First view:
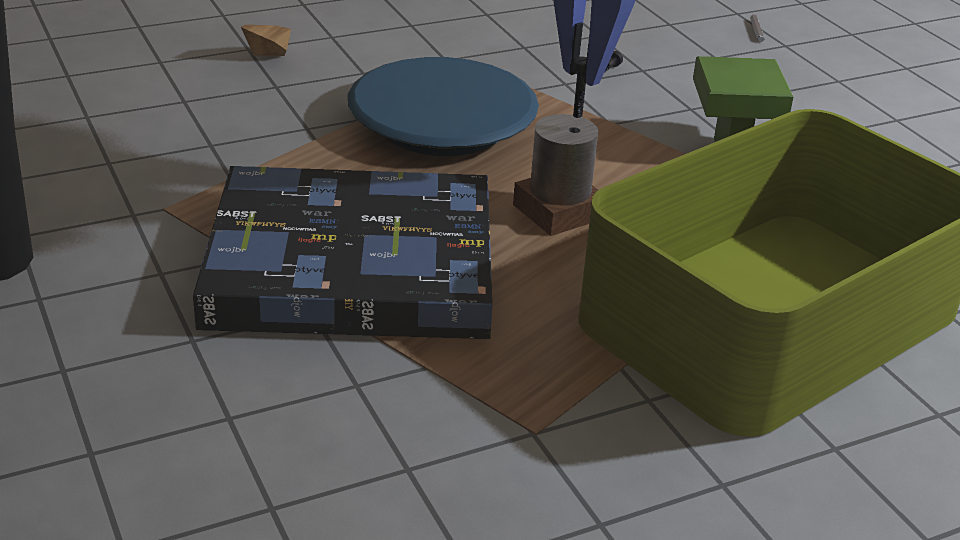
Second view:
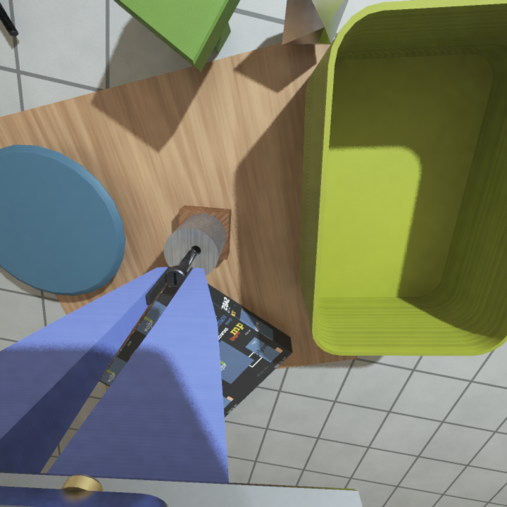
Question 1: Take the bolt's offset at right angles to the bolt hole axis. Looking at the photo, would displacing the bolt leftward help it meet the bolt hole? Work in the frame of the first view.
Yes
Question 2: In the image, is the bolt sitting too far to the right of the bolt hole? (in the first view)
Yes
